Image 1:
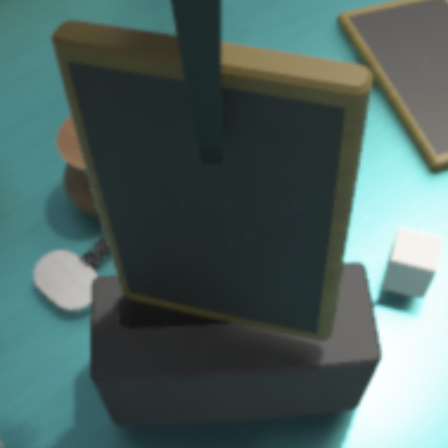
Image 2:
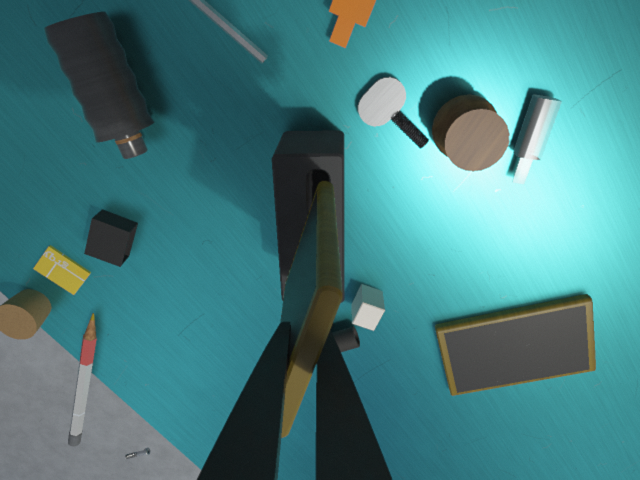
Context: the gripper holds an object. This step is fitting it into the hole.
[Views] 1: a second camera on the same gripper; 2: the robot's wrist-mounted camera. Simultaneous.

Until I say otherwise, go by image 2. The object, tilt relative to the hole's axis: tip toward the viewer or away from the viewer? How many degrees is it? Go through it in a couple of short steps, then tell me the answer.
If it were straight, the object would be seen about 27° from end-on
It's seen about 25° from end-on
Its tail end leans 27 - 25 = 2° toward the viewer, so its tip points away from the viewer
Answer: away, 2°

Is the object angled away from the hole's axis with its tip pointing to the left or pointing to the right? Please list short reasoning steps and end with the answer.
Tip at [308, 237]
50 mm back along its center line: [305, 286]
If it were straight, that would be at [300, 289]
The difference has a component of 5.0 px to the right
At about 2.3 px/mm, that's 5.0 / 2.3 = 2.2 mm
Its tail end leans asin(2.2 / 50) = 3° that way, so its tip points to the left
Answer: left

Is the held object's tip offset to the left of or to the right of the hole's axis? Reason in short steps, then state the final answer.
Tip at [308, 237], hole at [319, 231]
Gap along the axis ≈ 8.2 mm
Pushed straight in, it lands at [309, 231]
Its miss has a component of 9.9 px to the left
Scale that way ≈ 1.84 px/mm
Offset = 9.9 / 1.84 = 5.4 mm
Answer: left

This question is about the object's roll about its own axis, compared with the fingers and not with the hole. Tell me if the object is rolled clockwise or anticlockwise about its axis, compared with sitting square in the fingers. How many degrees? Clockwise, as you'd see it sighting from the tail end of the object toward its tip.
clockwise, 17°

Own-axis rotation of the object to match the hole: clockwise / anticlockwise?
anticlockwise

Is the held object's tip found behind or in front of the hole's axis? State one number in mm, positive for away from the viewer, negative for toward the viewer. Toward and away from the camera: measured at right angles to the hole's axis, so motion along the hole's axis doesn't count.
+0.8
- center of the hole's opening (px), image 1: [224, 305]
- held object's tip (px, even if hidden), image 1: [225, 310]
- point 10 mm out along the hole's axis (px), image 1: [224, 291]
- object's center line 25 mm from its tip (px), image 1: [221, 267]
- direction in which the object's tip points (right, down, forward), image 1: [0.01, 0.68, 0.74]
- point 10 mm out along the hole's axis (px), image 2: [318, 239]
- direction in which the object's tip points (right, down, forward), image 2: [0.00, -0.42, 0.91]
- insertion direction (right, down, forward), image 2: [0.05, -0.45, 0.89]
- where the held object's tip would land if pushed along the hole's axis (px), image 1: [225, 321]

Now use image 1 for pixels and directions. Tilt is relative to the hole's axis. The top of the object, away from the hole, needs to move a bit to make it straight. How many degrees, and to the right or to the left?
2° to the right
